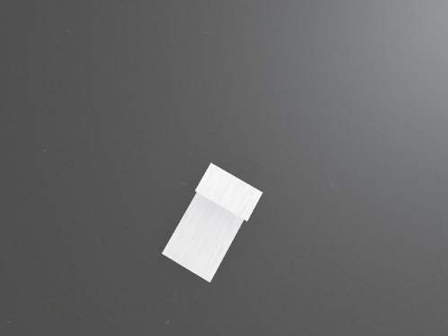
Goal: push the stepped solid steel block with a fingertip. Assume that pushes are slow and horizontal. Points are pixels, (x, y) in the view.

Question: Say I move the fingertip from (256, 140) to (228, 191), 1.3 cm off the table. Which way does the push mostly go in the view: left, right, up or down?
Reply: down

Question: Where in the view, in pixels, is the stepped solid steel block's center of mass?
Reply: (218, 209)

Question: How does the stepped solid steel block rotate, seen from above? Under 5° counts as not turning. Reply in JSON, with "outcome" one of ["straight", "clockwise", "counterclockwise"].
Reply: {"outcome": "straight"}
